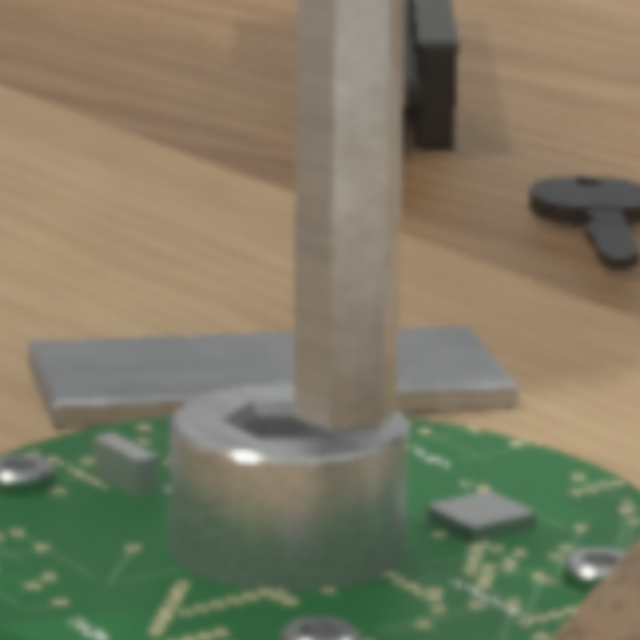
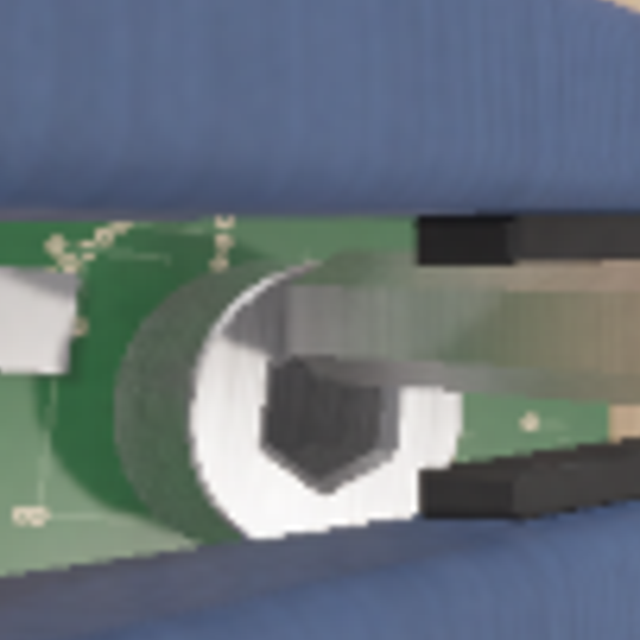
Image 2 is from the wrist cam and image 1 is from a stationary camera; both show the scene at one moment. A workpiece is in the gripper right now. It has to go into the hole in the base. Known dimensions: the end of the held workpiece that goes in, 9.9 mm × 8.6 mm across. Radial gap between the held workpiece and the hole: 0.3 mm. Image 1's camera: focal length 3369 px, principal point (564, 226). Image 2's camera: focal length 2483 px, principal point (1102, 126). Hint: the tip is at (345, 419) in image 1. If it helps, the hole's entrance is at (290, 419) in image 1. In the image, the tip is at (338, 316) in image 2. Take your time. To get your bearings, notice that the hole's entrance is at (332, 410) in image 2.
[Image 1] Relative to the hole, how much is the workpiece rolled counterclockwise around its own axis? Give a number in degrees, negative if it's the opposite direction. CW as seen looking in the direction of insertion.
+8
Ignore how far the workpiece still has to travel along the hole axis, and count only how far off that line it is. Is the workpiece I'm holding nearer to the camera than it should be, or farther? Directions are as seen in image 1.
It's nearer than it should be.
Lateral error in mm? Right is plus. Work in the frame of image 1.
5.1 mm
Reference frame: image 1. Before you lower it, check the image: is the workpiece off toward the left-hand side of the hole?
No
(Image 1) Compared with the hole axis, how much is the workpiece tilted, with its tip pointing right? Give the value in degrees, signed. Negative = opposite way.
+1
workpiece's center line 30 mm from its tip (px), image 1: (349, 104)
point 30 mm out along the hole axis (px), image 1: (298, 109)
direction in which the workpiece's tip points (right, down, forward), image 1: [-0.03, 0.97, 0.25]
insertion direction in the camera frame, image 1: [-0.05, 0.96, 0.26]
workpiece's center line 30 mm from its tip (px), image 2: (561, 324)
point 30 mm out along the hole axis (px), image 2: (552, 421)
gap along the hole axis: 1.7 mm
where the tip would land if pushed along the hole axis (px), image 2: (326, 316)
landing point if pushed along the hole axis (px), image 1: (344, 437)
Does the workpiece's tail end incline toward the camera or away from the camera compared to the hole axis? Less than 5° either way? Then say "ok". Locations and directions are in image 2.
ok
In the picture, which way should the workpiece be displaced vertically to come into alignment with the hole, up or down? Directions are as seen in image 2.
Down
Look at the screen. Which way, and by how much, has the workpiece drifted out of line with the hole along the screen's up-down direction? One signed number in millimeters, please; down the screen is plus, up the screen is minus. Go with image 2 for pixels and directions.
-7.0 mm
